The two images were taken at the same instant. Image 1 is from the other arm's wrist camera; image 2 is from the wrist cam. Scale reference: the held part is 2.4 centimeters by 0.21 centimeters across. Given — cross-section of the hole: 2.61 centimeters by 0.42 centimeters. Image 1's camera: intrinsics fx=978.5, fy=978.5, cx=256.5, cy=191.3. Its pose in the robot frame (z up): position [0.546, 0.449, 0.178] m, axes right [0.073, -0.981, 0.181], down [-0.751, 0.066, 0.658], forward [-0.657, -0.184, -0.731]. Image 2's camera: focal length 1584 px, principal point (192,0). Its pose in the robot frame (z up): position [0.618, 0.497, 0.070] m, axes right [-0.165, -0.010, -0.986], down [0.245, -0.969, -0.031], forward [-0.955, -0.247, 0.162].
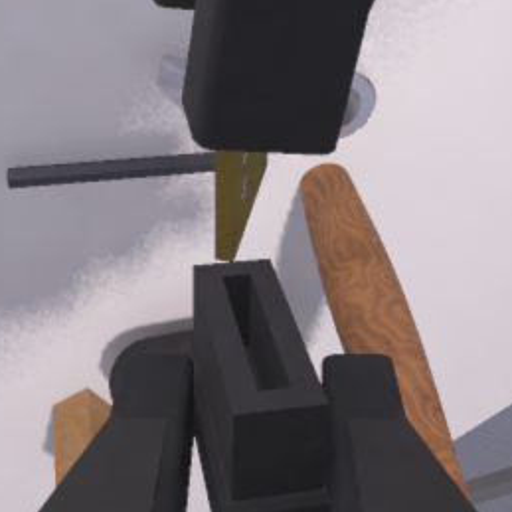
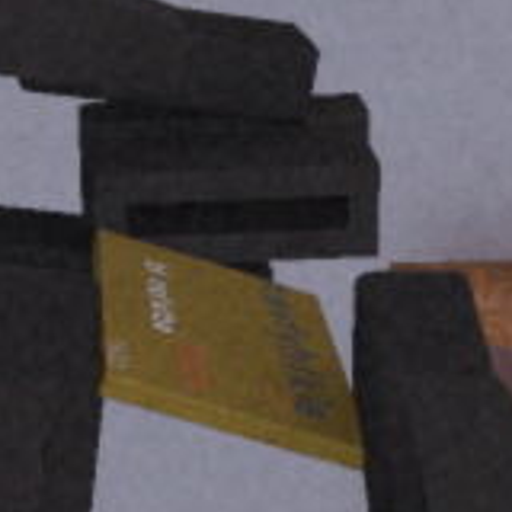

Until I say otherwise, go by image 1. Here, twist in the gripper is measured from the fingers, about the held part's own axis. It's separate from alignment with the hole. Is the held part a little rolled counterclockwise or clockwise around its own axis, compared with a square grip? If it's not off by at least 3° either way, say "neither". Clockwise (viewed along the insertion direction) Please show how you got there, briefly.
Across its leading end, its midline runs from (234,208) to (252,210)
Square in the fingers, that would run from (234,209) to (252,208)
So it's rolled about 21° clockwise
Answer: Clockwise
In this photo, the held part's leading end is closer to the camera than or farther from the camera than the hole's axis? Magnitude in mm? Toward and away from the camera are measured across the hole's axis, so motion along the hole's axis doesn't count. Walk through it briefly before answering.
Image 1: leading end at (243,209), hole at (253,327)
Image 2: leading end at (205,270), hole at (237,216)
Let g be the gap along the axis, d the offset away from image 1's camera, and s the offset to the right in image 1
s ≈ -1.5 mm
In image 1 it looks 13.8 mm out along the axis: 0.81 g + 0.58 d = 13.8
In image 2 it looks -4.7 mm across the axis (right is positive): 0.9 d - 0.43 s = -4.7
Solving: g = 21.3 mm, d = -5.9 mm
Answer: Closer, 5.9 mm
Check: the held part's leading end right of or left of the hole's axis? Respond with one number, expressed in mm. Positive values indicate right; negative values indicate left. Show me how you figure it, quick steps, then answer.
Leading end at (243,209), hole at (253,327)
Gap along the axis ≈ 21.2 mm
Pushed straight in, it lands at (241,354)
Its miss has a component of 11.8 px left
Scale that way ≈ 7.66 px/mm
Offset = 11.8 / 7.66 = 1.5 mm
Answer: -1.5
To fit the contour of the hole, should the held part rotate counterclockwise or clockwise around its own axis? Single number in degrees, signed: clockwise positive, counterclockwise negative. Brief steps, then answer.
Across its leading end, its midline runs from (234,208) to (252,210)
Matched to the hole, that would run from (234,209) to (252,208)
So it's rolled about 21° clockwise
Answer: -21
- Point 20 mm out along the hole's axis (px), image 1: (256,194)
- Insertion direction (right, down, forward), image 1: [-0.02, 0.89, 0.46]
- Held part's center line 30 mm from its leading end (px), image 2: (234,413)
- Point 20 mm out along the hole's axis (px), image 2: (257,287)
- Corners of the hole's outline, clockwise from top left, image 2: (125,204), (348,194), (348,228), (126,238)
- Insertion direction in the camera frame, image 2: [-0.08, -0.24, 0.97]
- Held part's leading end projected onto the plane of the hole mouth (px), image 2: (190,196)
